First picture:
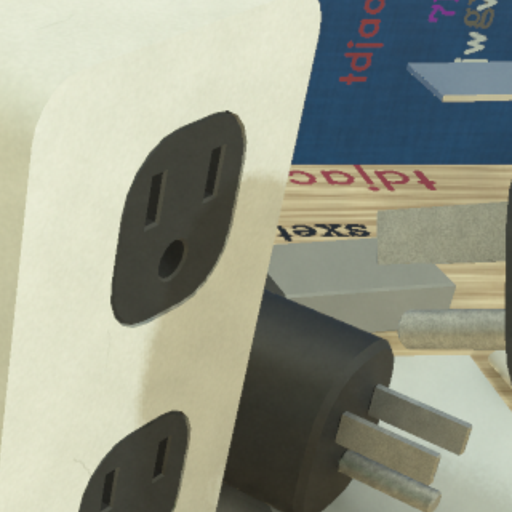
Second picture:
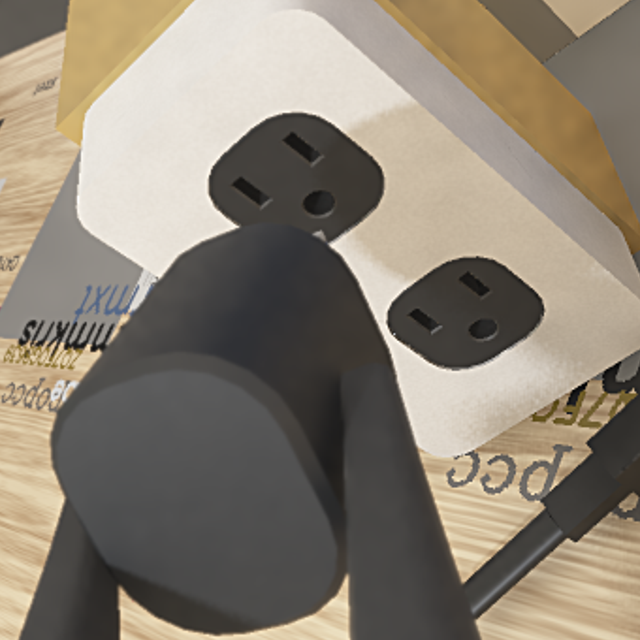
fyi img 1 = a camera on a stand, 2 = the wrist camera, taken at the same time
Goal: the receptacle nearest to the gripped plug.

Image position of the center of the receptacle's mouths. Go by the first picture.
[179, 221]
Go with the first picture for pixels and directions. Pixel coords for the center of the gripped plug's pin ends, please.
[406, 280]
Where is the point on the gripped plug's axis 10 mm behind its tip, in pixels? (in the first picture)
[486, 278]
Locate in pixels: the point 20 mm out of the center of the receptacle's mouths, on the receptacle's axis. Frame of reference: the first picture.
[306, 278]
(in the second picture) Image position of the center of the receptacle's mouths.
[296, 187]
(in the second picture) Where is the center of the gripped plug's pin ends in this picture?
[302, 291]
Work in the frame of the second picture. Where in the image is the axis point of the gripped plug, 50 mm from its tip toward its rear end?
[220, 458]
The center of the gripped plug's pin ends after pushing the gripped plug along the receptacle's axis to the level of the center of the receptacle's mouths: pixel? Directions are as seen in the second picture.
[287, 167]
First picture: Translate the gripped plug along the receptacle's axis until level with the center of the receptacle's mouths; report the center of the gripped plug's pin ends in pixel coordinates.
[193, 189]
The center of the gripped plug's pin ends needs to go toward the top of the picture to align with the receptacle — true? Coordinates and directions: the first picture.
No
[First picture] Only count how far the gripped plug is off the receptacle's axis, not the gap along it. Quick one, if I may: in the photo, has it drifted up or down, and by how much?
Up, 4.6 mm
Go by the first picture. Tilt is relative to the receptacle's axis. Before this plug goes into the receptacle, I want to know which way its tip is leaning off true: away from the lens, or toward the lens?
Away from the lens
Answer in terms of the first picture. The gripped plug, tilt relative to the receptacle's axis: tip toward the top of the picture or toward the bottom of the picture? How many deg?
Down, 22°
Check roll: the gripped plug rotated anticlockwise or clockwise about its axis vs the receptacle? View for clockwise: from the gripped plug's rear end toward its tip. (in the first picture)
Clockwise
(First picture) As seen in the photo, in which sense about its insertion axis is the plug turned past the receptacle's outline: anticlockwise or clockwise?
clockwise
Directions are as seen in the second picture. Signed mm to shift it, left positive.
-1.1 mm
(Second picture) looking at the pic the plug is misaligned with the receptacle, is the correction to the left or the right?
to the right
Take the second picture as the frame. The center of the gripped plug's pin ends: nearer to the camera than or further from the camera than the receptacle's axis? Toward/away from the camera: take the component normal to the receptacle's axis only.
Nearer
